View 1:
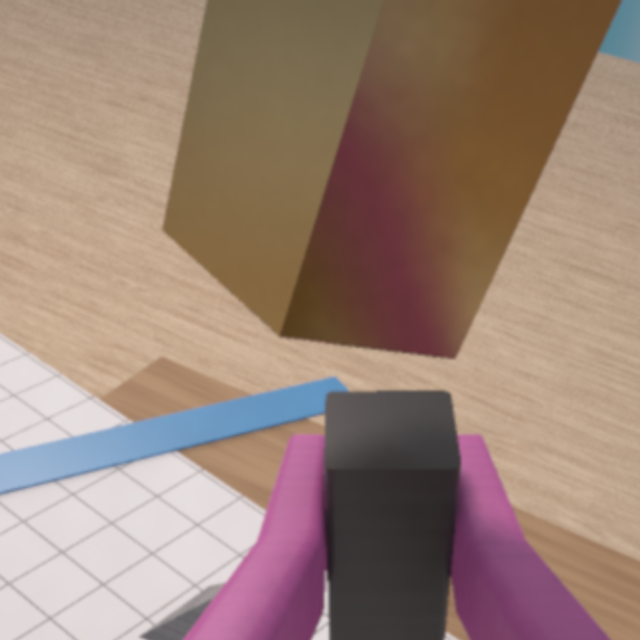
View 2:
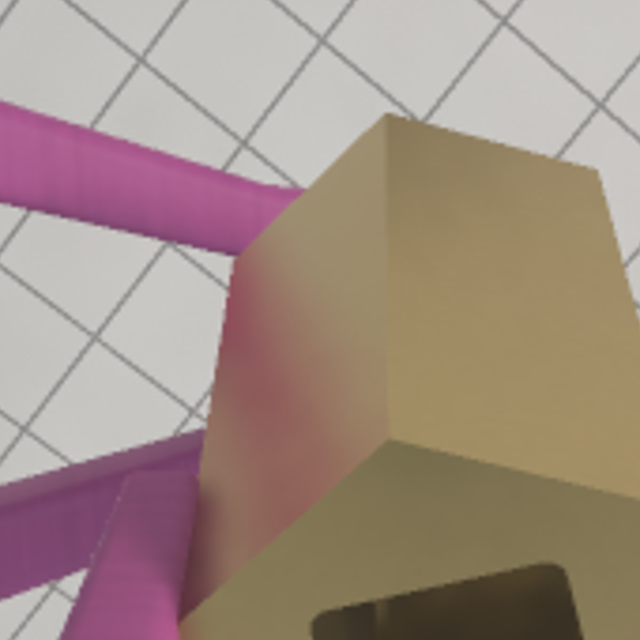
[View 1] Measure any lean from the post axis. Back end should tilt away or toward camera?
away

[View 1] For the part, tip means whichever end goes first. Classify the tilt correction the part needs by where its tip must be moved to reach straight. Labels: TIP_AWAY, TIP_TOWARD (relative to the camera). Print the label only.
TIP_TOWARD

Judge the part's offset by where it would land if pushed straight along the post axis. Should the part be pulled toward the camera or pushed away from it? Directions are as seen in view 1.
pulled

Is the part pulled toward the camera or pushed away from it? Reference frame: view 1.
pushed

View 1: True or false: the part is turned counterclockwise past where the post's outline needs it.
True

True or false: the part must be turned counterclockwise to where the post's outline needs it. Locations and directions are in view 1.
False

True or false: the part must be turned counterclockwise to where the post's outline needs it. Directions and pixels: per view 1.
False

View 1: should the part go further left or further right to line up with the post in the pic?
further right

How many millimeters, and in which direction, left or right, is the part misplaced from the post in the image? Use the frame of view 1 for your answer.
5.3 mm, left

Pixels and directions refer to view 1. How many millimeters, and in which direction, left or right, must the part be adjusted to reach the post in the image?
5.3 mm, right

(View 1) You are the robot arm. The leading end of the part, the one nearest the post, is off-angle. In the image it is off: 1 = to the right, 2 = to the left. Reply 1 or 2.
2

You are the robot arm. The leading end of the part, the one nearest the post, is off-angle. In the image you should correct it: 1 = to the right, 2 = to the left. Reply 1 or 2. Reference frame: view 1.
1
